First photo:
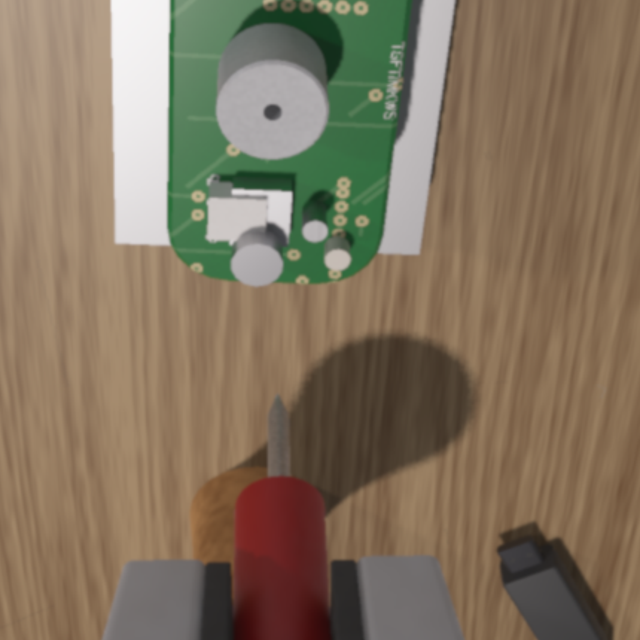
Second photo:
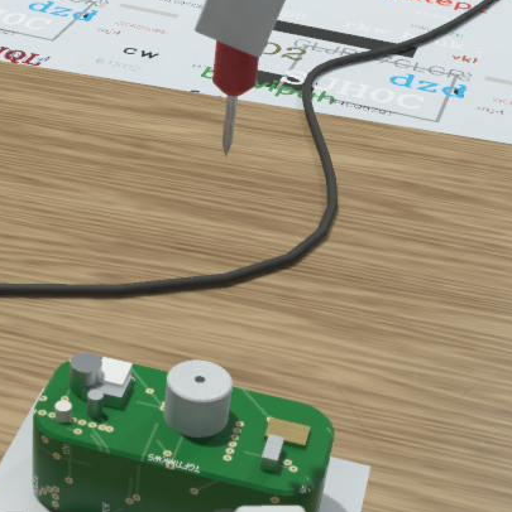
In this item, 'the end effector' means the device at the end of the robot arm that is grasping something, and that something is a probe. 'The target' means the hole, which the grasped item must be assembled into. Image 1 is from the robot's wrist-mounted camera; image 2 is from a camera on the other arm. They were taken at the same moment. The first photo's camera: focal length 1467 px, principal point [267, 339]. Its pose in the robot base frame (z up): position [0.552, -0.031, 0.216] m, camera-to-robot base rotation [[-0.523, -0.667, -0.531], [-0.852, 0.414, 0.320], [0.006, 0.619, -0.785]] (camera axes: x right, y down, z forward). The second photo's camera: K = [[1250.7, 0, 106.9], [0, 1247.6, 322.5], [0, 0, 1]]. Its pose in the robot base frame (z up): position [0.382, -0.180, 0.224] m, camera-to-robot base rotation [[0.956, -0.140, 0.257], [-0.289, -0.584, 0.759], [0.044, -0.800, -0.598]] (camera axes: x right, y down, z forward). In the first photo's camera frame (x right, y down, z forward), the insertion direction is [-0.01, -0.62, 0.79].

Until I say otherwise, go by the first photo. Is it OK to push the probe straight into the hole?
Yes. It's lined up and straight, so guide it straight in.
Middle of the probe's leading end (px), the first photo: [277, 395]
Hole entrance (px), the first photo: [272, 112]
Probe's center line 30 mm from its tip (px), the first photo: [282, 630]
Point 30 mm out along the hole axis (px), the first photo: [275, 244]
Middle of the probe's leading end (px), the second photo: [225, 155]
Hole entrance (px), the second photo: [199, 379]
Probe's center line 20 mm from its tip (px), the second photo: [236, 60]
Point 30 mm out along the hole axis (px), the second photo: [212, 267]
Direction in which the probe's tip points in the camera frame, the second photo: [-0.04, 0.80, 0.60]
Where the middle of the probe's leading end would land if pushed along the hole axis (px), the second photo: [200, 379]
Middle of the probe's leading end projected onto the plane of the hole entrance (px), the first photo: [272, 112]

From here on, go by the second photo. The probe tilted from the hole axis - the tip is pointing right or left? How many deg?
0 deg
